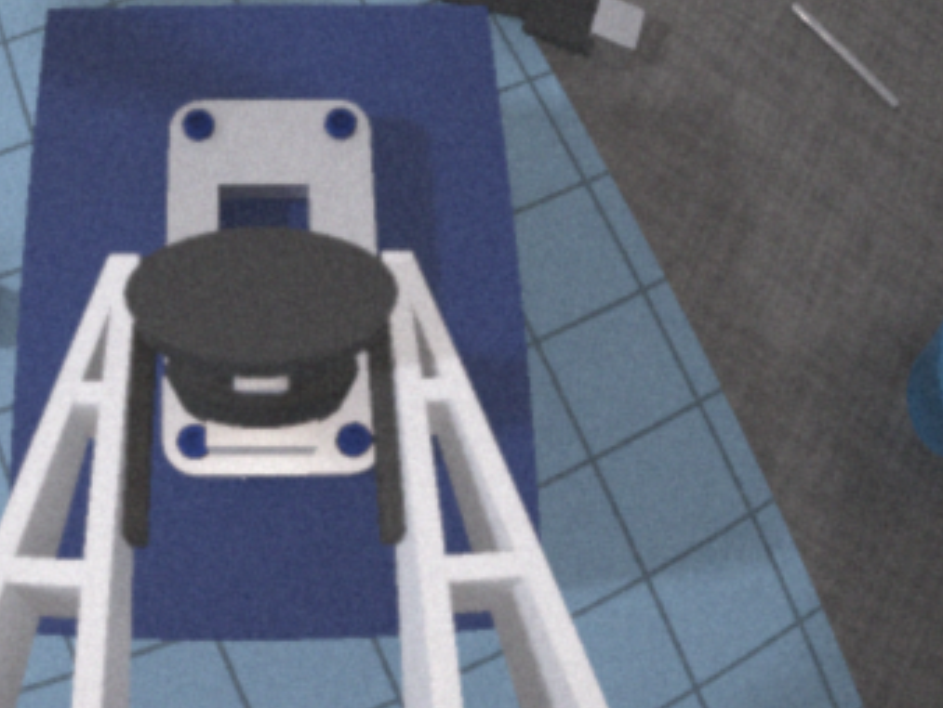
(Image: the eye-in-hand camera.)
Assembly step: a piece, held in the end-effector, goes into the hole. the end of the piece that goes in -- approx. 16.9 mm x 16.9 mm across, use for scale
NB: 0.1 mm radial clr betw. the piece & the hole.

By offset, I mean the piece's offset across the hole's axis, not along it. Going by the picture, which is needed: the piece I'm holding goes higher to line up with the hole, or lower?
higher
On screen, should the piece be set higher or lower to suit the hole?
higher
